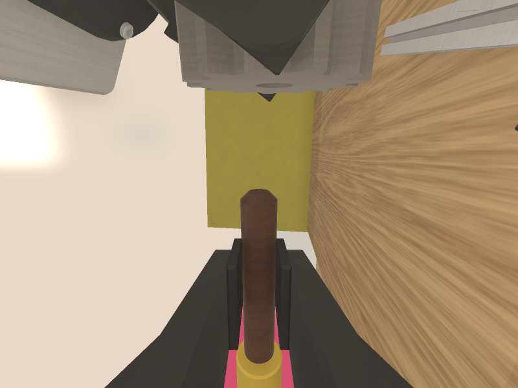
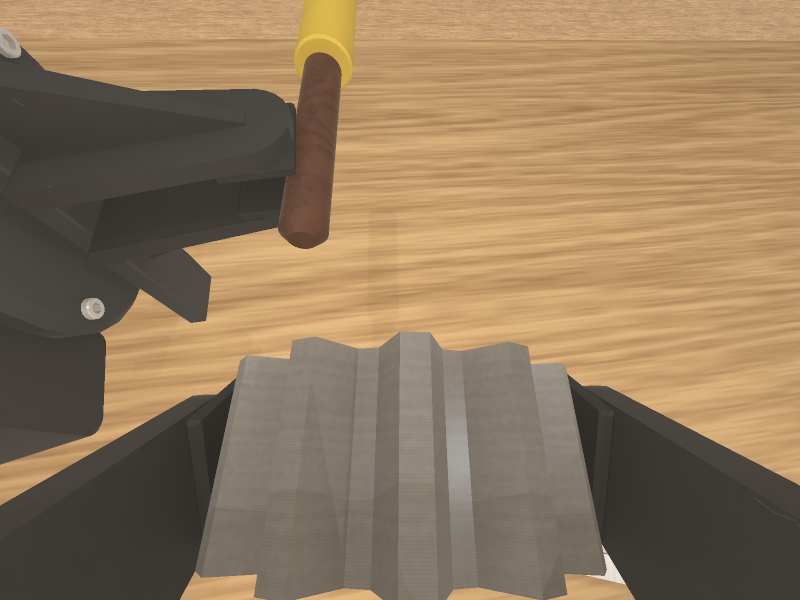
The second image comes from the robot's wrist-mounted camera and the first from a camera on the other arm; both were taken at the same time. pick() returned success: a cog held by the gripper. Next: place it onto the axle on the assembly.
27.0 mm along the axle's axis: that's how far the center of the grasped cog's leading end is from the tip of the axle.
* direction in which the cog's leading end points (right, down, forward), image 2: [0.01, -0.90, 0.44]
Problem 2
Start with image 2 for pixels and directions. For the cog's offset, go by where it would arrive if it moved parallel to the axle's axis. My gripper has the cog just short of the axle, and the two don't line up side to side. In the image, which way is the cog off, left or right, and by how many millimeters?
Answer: Right, 18.5 mm
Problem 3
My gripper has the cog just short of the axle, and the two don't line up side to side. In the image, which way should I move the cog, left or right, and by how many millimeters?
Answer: Left, 18.5 mm
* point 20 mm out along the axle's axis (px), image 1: (258, 106)
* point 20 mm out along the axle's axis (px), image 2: (290, 340)
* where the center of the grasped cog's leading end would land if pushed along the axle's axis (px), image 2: (397, 251)
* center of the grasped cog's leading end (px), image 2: (400, 386)
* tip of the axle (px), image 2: (302, 240)
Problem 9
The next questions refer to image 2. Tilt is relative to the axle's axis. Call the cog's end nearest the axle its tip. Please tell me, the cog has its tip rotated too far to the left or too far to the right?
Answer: Too far to the right.
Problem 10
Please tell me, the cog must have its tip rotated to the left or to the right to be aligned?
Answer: To the left.
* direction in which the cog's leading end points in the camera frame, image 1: [0.00, 0.95, 0.32]
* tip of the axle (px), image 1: (258, 191)
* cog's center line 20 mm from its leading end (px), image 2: (399, 527)
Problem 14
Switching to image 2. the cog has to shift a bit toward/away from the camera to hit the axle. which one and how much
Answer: toward, 1.4 mm
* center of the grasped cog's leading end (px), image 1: (274, 85)
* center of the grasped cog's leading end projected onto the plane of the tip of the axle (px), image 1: (272, 176)
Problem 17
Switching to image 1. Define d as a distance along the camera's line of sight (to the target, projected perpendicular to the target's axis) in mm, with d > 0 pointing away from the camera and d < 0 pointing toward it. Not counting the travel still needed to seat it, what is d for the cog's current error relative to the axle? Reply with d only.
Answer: 18.1
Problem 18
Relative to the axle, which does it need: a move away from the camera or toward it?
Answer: toward
